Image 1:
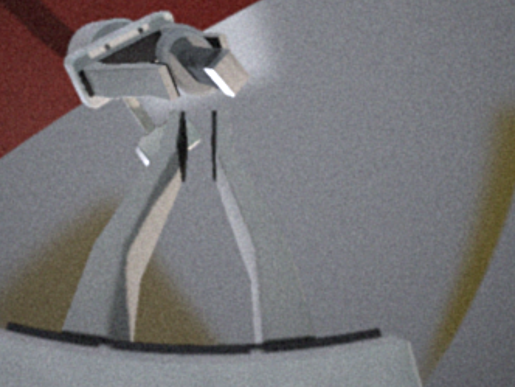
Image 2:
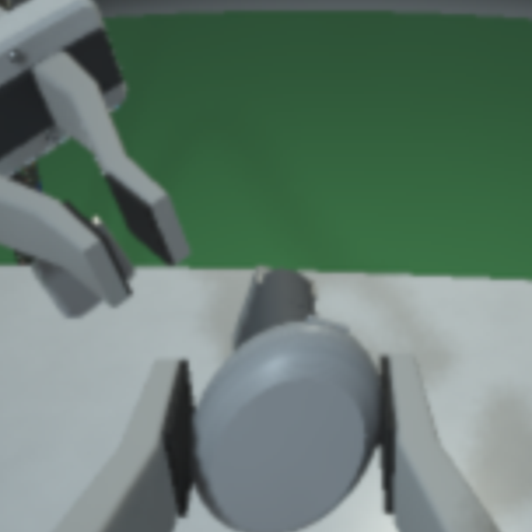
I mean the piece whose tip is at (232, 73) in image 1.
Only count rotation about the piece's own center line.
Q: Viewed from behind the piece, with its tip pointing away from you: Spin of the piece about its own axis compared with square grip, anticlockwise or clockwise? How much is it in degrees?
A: Clockwise, 21°

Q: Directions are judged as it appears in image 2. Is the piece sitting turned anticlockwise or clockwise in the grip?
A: Clockwise

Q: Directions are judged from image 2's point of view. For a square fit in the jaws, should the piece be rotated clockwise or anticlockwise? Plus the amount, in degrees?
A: Anticlockwise, 21°
